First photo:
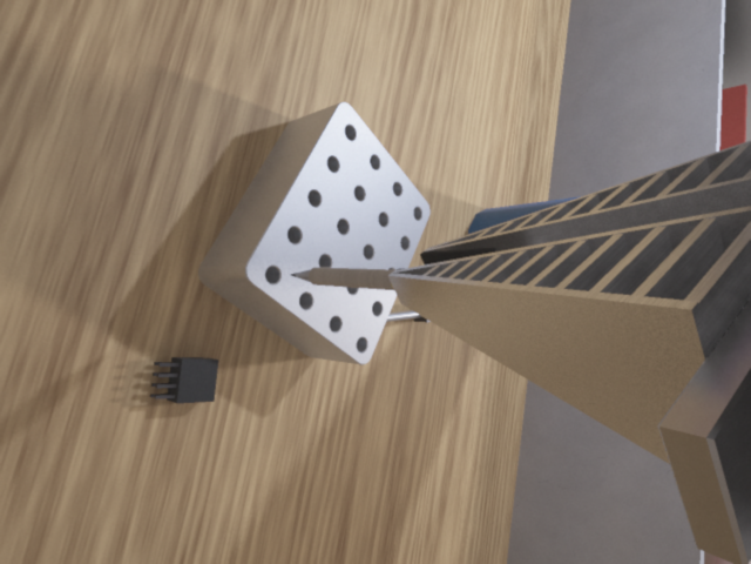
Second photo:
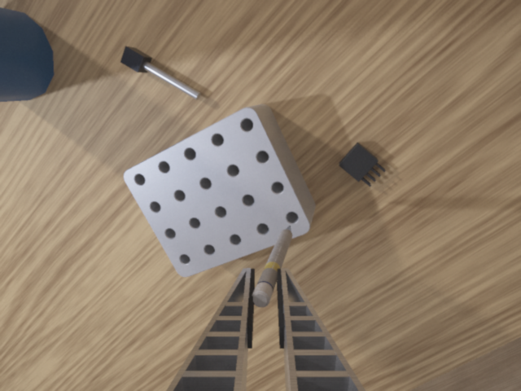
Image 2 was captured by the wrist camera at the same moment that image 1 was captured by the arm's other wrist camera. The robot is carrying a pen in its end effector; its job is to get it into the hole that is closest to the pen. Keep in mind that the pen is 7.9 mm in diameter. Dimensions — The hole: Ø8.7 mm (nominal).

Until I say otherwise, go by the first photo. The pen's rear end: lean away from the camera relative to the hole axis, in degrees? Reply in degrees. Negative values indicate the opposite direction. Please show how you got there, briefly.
If it were straight, the pen would be seen about 37° from end-on
It's seen about 38° from end-on
Its rear end leans 38 - 37 = 1° farther from the camera, so its leading end points closer to the camera
Answer: 1
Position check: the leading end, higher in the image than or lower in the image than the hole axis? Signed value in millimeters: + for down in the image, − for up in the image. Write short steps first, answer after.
Leading end at (291, 274), hole at (273, 275)
Gap along the axis ≈ 15.0 mm
Pushed straight in, it lands at (272, 275)
Its miss has a component of 0.4 px down in the image
Scale that way ≈ 2.07 px/mm
Offset = 0.4 / 2.07 = 0.2 mm
Answer: 0.2
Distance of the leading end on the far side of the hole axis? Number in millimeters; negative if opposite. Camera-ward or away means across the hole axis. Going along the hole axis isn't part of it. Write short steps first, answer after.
The first photo: leading end at (291, 274), hole at (273, 275)
The second photo: leading end at (289, 226), hole at (292, 217)
Let g be the gap along the axis, d the offset away from the first photo's camera, and s the offset downward in the first photo
s ≈ 0.2 mm
In the first photo it looks 8.1 mm out along the axis: 0.58 g + 0.82 d = 8.1
In the second photo it looks 0.7 mm across the axis (right is positive): -0.99 d + 0.16 s = 0.7
Solving: g = 14.9 mm, d = -0.7 mm
Answer: -0.7
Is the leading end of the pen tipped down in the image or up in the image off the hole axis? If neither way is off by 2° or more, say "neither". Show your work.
Leading end at (291, 274)
50 mm back along its center line: (369, 278)
If it were straight, that would be at (369, 272)
The difference has a component of 6.5 px down in the image
At about 2.53 px/mm, that's 6.5 / 2.53 = 2.6 mm
Its rear end leans asin(2.6 / 50) = 3° that way, so its leading end points up in the image
Answer: Up
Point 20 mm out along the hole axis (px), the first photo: (299, 274)
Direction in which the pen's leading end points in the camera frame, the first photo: [-0.75, -0.04, 0.66]
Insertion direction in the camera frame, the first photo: [-0.74, 0.01, 0.67]
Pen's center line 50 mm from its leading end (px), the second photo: (277, 256)
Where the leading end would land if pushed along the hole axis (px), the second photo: (293, 218)
